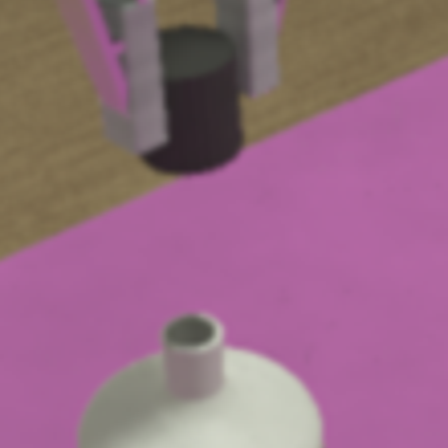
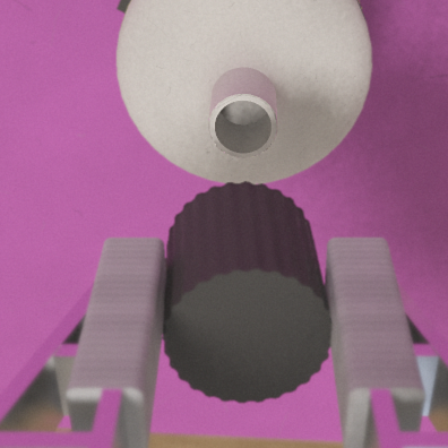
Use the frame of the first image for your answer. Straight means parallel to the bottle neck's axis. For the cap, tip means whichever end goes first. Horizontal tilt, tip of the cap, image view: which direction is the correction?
Left
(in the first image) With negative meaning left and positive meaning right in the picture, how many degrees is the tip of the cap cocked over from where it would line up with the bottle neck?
2°
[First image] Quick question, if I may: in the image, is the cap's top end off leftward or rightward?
It is off 2° leftward.
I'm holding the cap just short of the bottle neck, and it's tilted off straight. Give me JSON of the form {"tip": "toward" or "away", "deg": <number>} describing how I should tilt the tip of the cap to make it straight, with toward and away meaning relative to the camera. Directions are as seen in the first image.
{"tip": "toward", "deg": 2}
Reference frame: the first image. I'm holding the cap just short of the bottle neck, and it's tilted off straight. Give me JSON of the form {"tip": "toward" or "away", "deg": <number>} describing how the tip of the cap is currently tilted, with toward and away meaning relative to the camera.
{"tip": "away", "deg": 2}
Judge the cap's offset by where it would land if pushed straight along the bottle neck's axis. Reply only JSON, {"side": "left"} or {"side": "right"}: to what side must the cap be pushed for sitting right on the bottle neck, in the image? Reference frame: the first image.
{"side": "left"}
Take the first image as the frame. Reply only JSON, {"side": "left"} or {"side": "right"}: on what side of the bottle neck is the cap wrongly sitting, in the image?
{"side": "right"}
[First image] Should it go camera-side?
No.
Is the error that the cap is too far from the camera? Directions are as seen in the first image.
No
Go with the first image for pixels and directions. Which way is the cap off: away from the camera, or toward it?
toward
